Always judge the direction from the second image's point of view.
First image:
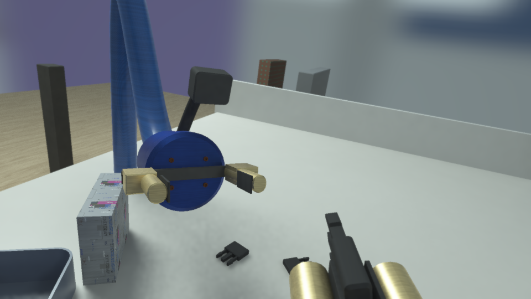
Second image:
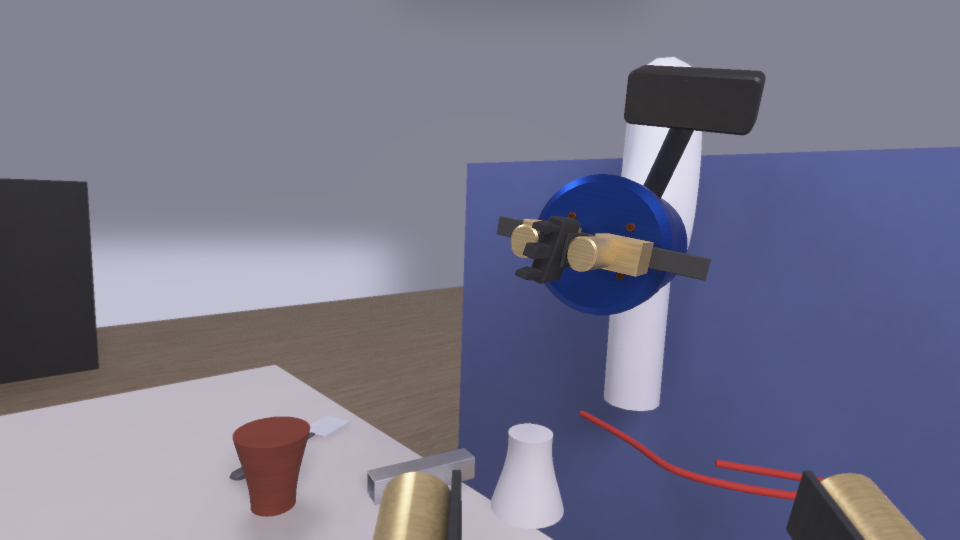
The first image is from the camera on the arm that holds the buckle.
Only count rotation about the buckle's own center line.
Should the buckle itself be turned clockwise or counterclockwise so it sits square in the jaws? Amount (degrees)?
Counterclockwise, 9.6°
